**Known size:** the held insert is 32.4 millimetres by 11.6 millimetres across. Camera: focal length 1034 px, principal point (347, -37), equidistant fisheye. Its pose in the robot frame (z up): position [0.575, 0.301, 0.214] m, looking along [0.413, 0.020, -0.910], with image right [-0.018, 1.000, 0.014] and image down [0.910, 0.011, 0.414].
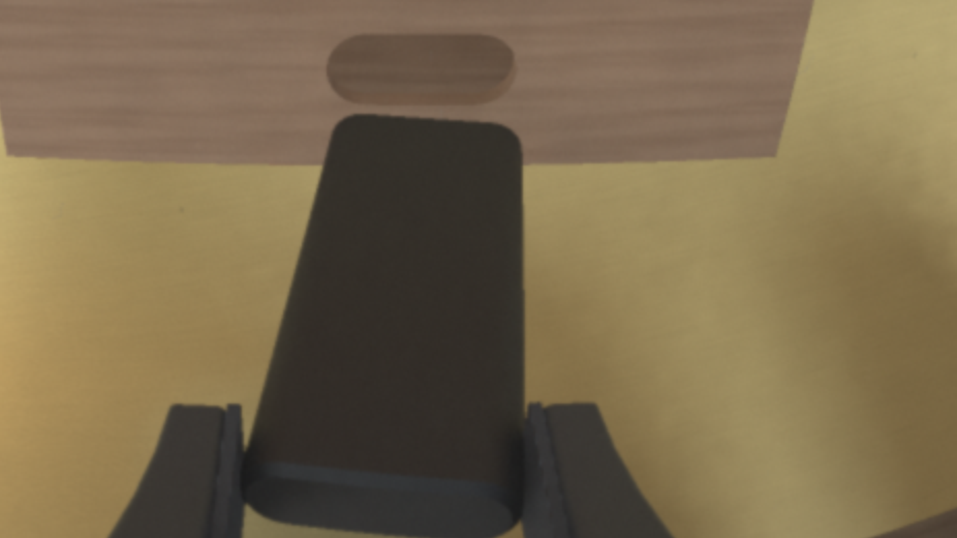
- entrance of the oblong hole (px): (422, 70)
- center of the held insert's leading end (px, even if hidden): (426, 143)
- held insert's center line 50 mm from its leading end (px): (399, 354)
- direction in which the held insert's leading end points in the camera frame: [0.13, -0.40, 0.91]
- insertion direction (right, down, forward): [-0.01, -0.41, 0.91]
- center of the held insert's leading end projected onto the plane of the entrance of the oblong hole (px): (416, 73)
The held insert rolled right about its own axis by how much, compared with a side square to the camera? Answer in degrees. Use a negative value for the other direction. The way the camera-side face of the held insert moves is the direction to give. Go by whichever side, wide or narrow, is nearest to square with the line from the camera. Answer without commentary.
-3.0
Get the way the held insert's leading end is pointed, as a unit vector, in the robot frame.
[0.01, 0.15, -0.99]
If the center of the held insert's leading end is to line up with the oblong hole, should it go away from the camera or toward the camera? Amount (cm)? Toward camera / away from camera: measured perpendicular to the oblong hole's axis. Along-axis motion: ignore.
toward, 0.04 cm
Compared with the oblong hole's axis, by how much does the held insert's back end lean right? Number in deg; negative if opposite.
-8.2
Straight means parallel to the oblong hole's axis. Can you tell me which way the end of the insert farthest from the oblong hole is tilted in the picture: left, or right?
Left
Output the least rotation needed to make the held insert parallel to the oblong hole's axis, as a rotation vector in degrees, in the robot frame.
[-8, 0, 0]
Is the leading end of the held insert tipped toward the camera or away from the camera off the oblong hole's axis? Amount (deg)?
away, 1.8°
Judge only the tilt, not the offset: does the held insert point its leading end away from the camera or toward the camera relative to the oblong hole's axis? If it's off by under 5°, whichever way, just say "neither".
neither
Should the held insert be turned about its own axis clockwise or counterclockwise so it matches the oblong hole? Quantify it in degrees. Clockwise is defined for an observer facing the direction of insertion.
clockwise, 0.6°
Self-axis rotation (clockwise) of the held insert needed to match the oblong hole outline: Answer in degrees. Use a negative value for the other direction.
0.6
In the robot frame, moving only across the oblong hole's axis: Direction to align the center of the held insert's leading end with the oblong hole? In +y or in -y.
+y
